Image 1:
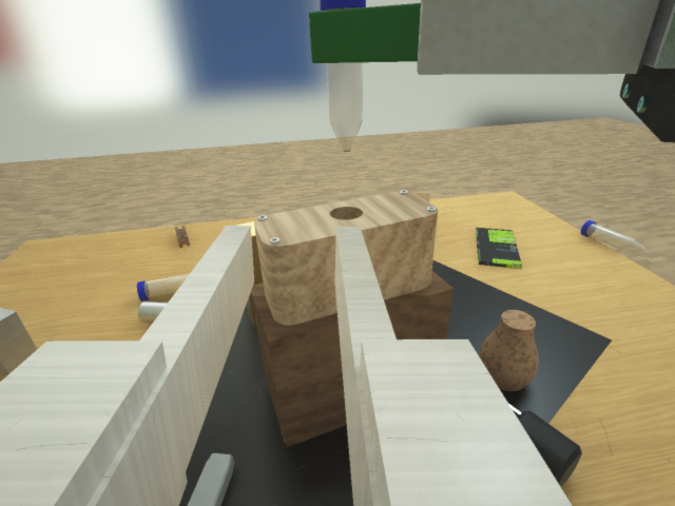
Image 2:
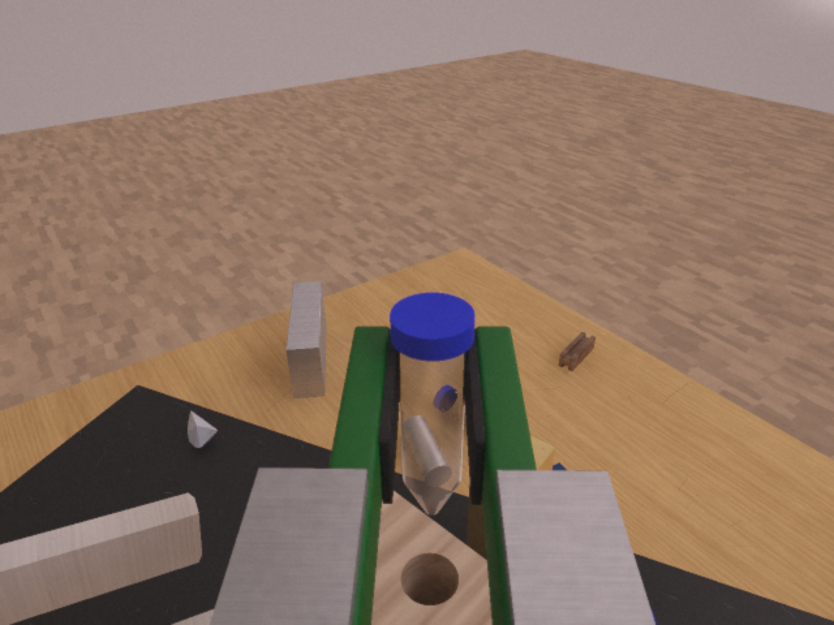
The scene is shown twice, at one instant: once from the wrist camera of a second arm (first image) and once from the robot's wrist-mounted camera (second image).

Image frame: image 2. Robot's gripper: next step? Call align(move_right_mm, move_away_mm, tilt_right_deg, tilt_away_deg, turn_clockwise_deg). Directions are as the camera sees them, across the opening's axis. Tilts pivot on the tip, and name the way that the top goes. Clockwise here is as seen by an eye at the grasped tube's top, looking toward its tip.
align(-0.5, 1.0, 0, 0, 0)
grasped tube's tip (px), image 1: (346, 150)
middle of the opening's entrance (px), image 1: (346, 213)
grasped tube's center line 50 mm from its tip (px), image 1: (343, 37)
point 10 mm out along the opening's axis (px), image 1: (345, 195)
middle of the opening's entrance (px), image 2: (429, 578)
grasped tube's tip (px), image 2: (431, 509)
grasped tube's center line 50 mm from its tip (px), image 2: (432, 371)
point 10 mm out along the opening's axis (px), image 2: (429, 558)
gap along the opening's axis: 34.1 mm
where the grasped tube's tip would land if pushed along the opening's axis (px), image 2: (431, 581)
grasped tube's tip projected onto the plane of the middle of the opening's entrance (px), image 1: (348, 212)
